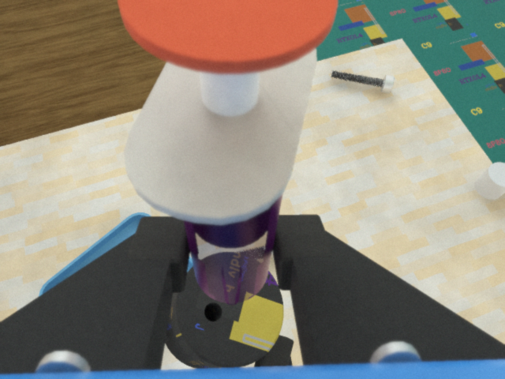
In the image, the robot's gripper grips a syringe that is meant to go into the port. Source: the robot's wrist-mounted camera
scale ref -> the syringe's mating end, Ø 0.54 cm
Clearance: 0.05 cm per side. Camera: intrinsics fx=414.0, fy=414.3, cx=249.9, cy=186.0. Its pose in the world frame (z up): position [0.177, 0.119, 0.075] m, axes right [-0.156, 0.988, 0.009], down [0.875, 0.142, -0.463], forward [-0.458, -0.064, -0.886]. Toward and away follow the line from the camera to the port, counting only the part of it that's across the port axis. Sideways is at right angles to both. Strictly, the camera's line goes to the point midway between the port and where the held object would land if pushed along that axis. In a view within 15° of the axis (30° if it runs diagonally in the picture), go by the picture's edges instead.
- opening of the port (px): [213, 312]
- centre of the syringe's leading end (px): [231, 298]
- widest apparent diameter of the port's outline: 19 px
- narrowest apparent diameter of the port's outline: 18 px
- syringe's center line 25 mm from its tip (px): [231, 266]
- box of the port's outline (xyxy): [204, 302, 222, 321]
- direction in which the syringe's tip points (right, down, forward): [-0.03, 0.55, 0.84]
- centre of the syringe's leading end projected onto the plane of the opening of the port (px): [213, 308]
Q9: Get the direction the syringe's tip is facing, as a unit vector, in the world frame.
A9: [0.10, -0.01, -0.99]
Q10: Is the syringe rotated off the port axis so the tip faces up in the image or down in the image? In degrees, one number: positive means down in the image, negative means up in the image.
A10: 15.9
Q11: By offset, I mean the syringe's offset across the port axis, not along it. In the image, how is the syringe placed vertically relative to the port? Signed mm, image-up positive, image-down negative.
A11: +1 mm
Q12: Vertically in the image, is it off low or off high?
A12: High
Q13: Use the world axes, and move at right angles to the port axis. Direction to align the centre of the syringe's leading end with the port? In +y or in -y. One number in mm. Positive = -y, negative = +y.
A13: 0
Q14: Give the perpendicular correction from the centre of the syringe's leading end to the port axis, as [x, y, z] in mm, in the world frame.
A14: [1.1, 0.2, -0.1]
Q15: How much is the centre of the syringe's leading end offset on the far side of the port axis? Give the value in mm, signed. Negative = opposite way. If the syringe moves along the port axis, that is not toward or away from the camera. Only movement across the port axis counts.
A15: 1
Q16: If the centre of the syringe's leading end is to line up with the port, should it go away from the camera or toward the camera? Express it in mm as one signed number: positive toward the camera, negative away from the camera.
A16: 1
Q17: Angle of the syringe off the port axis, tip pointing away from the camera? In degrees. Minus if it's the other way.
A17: 10.8
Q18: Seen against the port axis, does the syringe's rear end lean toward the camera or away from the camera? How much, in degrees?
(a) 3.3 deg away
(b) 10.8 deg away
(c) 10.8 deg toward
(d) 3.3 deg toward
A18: c
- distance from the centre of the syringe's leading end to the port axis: 1 mm
